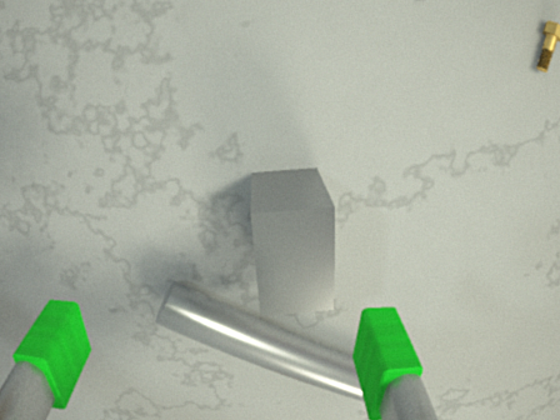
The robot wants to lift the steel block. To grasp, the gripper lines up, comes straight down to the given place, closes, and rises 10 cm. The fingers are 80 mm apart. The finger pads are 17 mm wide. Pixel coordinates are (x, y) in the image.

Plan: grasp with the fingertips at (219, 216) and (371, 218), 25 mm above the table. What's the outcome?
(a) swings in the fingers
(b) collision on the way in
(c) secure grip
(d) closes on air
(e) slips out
c
